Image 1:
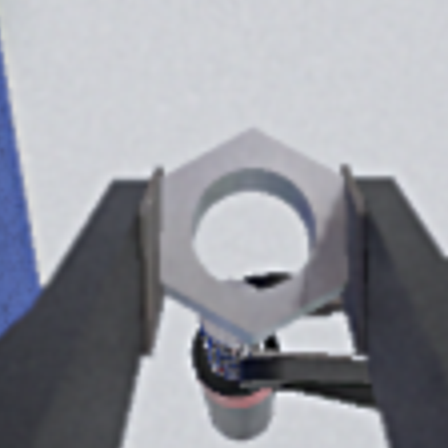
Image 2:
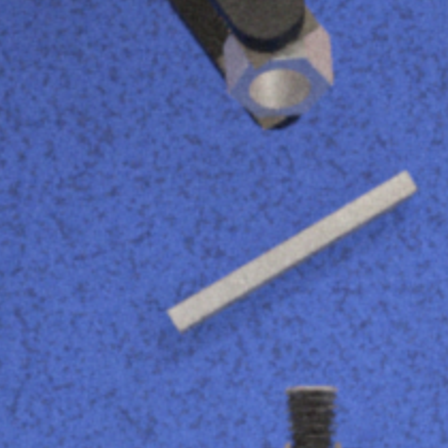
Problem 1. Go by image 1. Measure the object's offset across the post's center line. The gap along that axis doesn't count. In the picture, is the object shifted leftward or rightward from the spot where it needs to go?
It's shifted rightward.
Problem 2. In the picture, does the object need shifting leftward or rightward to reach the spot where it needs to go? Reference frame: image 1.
It needs shifting leftward.
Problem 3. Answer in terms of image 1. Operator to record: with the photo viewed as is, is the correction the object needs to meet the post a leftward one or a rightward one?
Leftward
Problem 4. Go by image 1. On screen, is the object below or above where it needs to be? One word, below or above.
below
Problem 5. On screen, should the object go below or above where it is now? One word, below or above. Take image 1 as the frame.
above
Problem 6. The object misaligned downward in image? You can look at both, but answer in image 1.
Yes
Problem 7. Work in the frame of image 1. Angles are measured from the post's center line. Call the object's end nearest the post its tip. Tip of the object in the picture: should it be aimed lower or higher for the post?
lower
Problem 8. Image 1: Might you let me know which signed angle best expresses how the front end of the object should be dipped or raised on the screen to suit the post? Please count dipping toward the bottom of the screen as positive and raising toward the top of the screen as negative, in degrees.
+4°
